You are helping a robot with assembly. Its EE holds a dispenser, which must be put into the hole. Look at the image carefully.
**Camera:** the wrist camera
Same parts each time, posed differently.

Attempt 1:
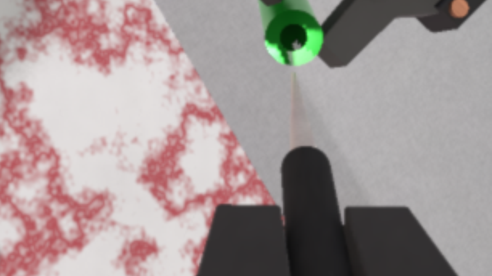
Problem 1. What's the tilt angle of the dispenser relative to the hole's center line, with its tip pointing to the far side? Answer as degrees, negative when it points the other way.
0
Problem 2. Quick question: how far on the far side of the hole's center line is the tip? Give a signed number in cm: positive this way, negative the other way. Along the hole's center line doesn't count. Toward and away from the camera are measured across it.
0.79
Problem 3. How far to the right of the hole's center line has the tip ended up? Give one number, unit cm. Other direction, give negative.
-0.23
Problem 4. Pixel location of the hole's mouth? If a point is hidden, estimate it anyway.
(293, 37)
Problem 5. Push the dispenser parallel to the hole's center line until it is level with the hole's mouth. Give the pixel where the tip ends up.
(293, 73)

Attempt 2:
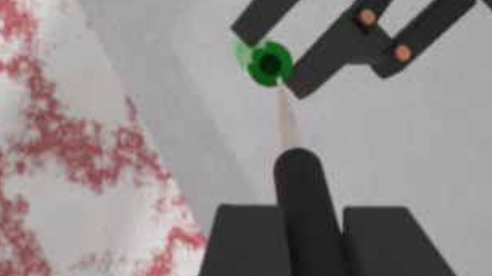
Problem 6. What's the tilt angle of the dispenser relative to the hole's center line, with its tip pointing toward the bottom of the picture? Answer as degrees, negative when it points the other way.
-12
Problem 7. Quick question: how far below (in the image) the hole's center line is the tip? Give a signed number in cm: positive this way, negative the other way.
0.08
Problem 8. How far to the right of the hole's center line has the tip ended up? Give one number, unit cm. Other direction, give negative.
-0.11
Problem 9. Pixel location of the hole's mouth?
(270, 64)
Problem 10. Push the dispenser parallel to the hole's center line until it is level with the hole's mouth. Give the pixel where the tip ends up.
(266, 67)
